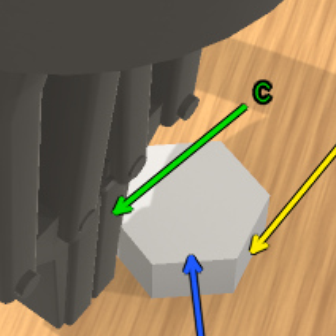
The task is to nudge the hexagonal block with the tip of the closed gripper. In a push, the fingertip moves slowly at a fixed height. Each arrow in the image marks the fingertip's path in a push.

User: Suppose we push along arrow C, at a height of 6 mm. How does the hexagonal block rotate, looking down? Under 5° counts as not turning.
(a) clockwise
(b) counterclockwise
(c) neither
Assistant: b
